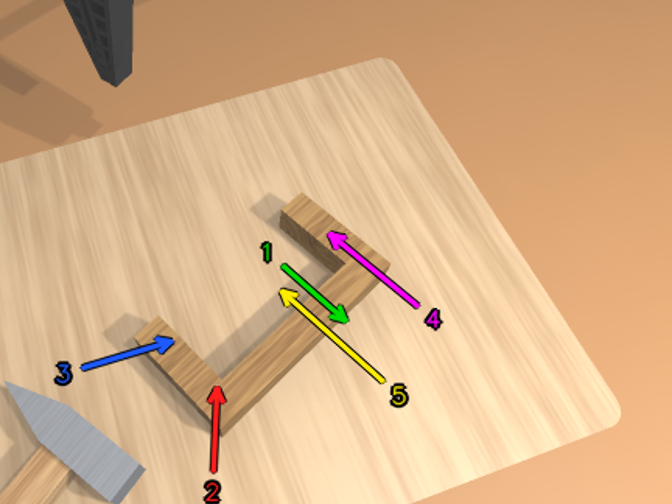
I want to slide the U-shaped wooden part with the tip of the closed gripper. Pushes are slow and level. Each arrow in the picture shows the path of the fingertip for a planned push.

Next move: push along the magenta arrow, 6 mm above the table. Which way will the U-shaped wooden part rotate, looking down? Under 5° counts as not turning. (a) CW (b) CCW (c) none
b
